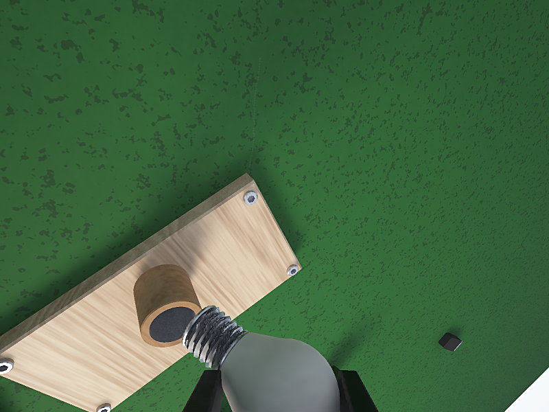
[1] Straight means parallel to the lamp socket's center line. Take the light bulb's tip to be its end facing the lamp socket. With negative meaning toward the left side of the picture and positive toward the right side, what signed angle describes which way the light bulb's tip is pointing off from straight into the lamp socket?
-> -27°
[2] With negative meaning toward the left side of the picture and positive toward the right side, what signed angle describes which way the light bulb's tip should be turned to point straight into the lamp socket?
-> +27°
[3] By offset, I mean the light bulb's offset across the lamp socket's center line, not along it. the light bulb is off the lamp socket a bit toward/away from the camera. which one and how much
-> toward, 8 mm
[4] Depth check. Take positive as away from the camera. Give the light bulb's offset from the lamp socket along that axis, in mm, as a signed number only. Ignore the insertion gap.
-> -8
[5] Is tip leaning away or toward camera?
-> toward
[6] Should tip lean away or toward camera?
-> away
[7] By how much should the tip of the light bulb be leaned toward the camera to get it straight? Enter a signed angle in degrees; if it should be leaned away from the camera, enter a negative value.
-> -16°
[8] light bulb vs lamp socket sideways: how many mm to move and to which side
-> 8 mm, left
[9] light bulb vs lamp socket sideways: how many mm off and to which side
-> 8 mm, right
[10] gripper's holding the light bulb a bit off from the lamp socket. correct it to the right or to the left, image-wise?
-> to the left
